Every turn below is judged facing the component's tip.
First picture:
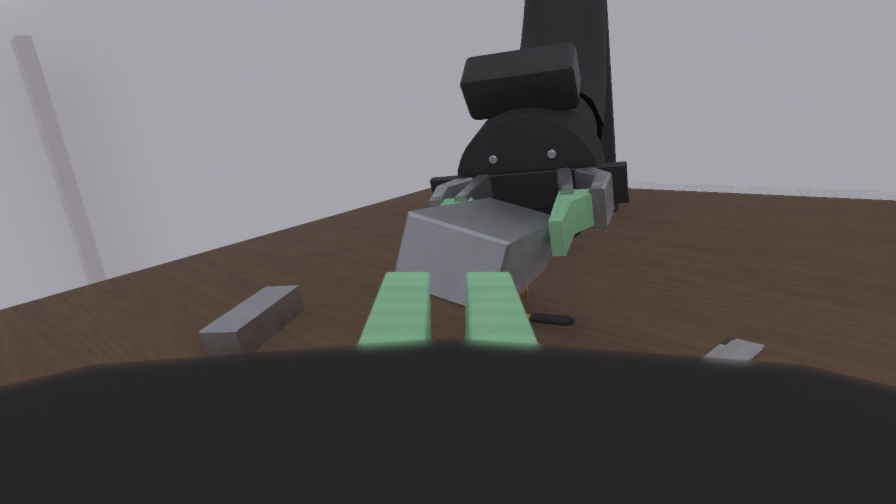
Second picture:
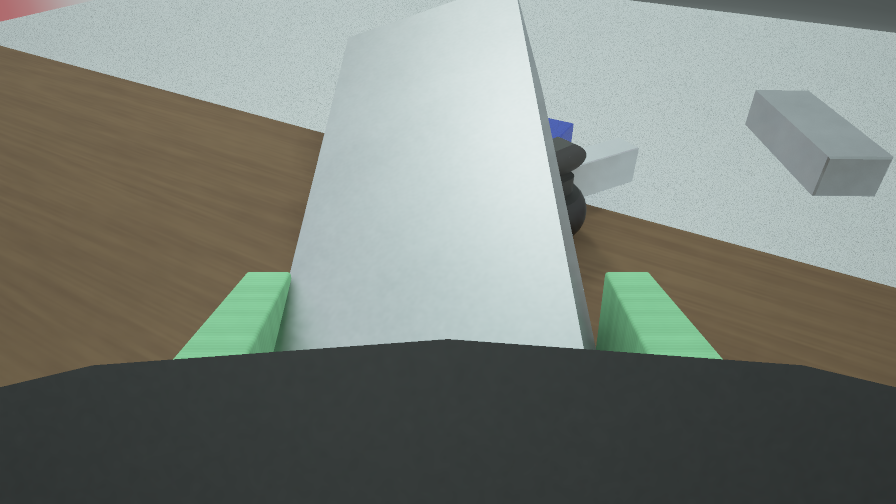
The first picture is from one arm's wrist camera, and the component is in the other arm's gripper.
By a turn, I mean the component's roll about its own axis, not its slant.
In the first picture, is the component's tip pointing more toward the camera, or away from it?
toward
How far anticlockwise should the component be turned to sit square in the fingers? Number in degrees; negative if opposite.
19
